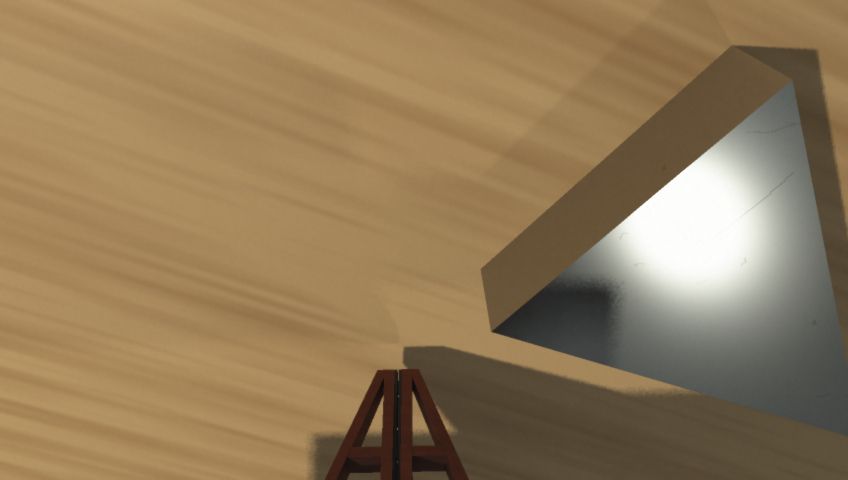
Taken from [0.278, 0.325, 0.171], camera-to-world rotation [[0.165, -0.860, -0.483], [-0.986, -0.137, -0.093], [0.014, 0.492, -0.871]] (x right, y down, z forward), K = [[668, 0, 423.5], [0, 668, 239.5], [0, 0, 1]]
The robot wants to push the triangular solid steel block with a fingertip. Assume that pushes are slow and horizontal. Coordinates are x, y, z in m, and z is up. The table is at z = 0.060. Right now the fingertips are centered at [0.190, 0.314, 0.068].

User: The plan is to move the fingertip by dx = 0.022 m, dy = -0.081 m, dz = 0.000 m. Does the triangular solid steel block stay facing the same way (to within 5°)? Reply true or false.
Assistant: false
